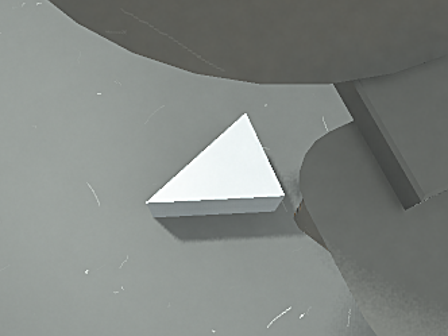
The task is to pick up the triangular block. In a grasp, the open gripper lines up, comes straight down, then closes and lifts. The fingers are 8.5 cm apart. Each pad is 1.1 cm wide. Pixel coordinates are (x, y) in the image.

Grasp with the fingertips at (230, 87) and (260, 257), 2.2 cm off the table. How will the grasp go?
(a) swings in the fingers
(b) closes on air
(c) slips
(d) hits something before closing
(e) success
e
